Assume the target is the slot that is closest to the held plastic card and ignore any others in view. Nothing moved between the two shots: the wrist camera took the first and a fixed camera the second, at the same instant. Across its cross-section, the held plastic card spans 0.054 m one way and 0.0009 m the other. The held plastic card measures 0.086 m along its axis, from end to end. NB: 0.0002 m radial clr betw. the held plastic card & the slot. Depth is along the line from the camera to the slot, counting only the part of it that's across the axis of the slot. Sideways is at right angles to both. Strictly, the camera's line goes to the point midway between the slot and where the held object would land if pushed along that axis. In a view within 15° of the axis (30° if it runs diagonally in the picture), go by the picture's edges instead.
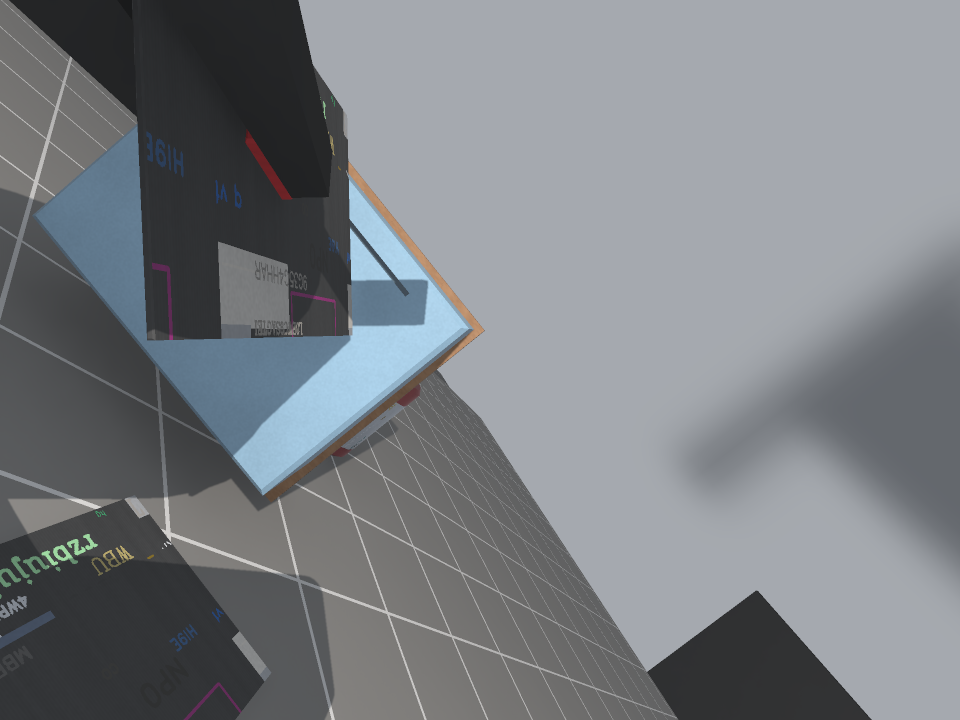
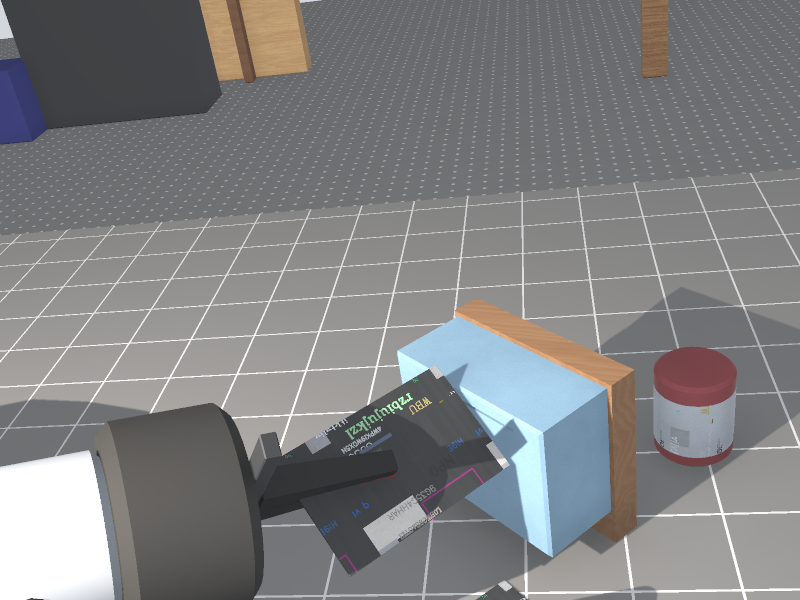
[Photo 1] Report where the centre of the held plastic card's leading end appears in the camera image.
[348, 226]
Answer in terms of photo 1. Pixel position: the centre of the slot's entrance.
[339, 211]
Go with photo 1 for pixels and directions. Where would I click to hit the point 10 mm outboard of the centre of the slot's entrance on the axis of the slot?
[328, 202]
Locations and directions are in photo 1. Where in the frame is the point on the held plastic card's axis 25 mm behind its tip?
[318, 205]
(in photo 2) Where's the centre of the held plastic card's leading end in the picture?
[472, 414]
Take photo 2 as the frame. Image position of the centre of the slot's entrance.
[468, 405]
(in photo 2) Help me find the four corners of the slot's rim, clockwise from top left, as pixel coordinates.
[429, 381], [511, 428], [511, 430], [430, 383]
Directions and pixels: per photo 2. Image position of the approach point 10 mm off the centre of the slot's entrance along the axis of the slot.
[452, 415]
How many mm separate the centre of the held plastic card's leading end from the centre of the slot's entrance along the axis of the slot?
3.0 mm
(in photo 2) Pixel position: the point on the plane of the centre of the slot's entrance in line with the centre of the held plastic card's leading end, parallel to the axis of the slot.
[477, 410]
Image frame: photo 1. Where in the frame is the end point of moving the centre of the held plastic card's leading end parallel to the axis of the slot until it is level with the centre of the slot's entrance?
[351, 228]
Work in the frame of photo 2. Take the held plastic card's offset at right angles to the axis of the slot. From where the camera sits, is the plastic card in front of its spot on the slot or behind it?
in front
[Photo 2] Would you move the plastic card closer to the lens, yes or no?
No
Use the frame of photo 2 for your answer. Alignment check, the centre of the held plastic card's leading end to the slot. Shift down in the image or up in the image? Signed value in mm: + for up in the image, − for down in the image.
4.1
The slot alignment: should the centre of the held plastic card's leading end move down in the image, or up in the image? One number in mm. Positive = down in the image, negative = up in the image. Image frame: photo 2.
-4.1
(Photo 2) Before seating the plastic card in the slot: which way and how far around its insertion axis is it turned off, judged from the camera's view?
clockwise 38.1°
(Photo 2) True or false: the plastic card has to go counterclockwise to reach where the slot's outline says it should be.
True.
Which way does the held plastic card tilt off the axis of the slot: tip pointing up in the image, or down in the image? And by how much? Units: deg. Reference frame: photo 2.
0.0°
